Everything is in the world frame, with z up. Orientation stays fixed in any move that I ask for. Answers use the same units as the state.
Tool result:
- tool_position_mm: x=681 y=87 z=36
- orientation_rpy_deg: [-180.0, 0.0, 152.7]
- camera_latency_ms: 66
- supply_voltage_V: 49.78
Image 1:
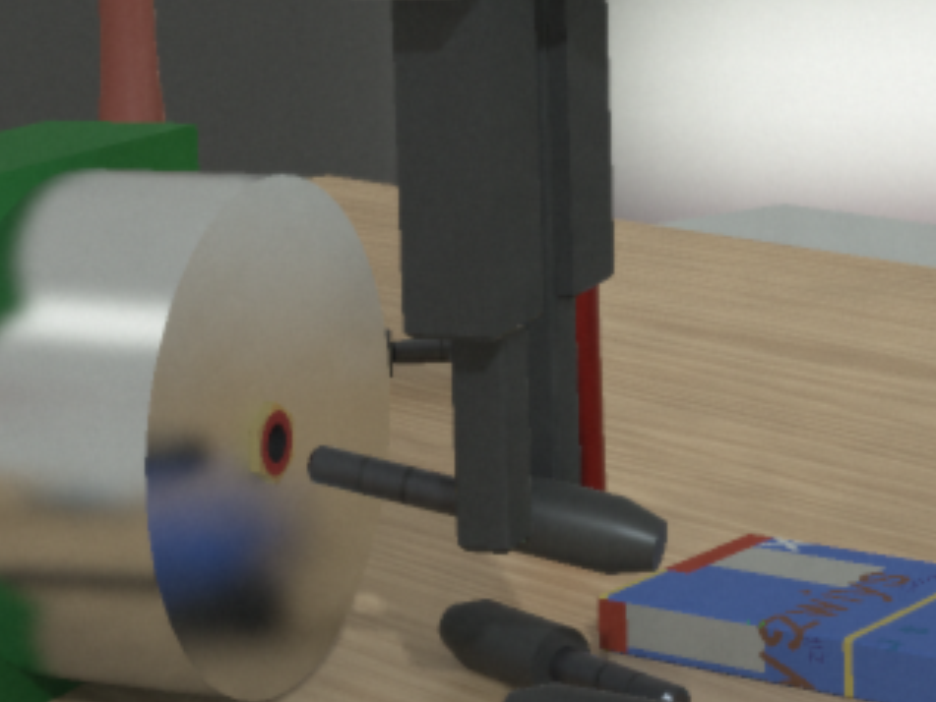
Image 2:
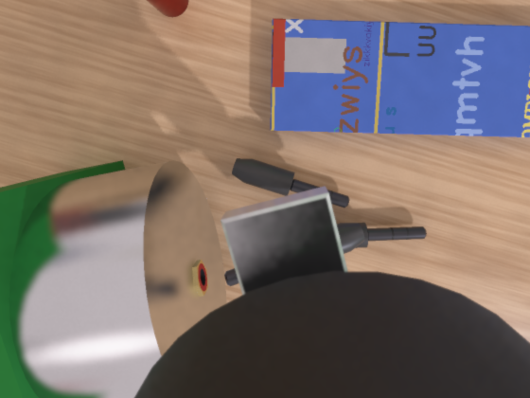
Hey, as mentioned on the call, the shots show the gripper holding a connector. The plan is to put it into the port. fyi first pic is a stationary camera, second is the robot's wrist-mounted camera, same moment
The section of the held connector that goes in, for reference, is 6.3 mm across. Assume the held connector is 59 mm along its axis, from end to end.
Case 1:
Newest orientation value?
[-180.0, 0.0, 152.7]
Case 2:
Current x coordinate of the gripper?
681 mm
